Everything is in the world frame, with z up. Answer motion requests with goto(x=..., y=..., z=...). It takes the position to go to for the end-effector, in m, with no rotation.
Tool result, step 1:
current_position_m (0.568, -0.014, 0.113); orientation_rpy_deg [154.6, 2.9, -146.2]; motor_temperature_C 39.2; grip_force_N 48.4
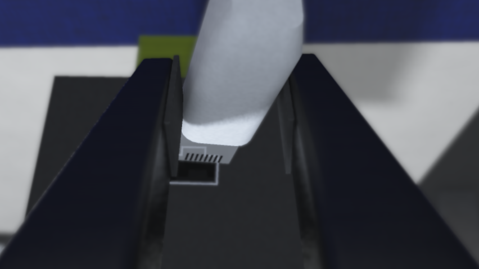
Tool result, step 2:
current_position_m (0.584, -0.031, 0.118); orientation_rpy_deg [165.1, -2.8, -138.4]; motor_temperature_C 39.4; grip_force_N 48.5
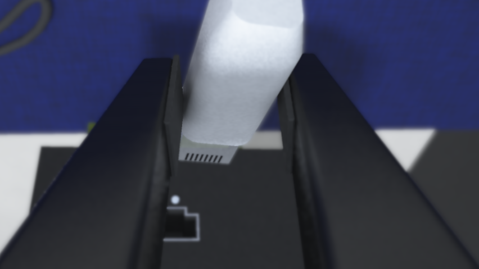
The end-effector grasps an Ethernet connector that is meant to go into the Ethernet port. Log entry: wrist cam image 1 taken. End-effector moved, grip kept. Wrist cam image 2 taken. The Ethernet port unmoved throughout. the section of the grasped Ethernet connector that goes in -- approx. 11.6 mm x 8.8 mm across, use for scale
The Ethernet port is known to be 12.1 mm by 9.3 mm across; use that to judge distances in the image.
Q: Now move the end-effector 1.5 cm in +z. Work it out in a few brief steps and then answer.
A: Now at (0.584, -0.031, 0.118)
Move by (0.000, 0.000, 0.015)
x: 0.584 + 0.000 = 0.584
y: -0.031 + 0.000 = -0.031
z: 0.118 + 0.015 = 0.133
Final answer: goto(x=0.584, y=-0.031, z=0.133)

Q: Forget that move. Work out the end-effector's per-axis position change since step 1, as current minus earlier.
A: (0.016, -0.017, 0.005)
